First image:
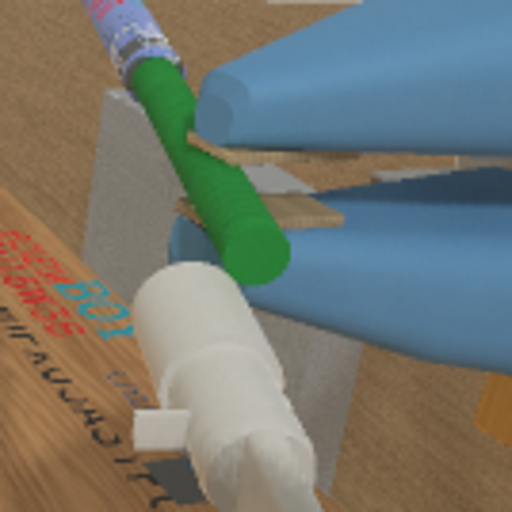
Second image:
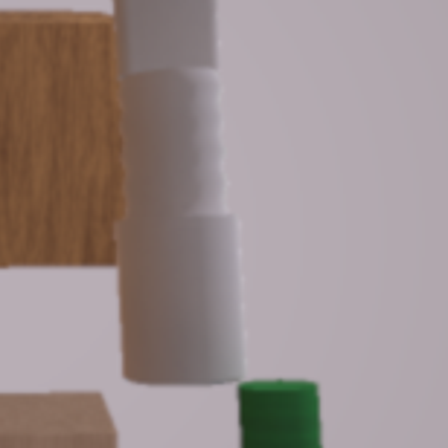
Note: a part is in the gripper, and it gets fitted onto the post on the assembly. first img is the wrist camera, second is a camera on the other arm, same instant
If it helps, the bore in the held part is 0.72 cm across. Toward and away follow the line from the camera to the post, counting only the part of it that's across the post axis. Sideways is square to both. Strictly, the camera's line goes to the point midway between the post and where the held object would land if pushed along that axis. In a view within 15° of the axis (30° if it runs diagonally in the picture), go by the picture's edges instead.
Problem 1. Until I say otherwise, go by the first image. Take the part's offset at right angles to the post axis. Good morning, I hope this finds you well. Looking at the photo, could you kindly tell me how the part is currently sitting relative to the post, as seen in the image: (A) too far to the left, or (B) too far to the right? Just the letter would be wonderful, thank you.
A
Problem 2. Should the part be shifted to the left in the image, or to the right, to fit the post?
It should be shifted to the right.
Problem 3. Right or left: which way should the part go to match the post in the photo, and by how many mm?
Right, 8.6 mm
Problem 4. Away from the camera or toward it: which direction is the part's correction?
Toward the camera.
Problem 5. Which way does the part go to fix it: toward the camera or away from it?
Toward the camera, 2.2 mm.
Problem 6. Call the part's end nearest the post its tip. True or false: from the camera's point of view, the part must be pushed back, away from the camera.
False
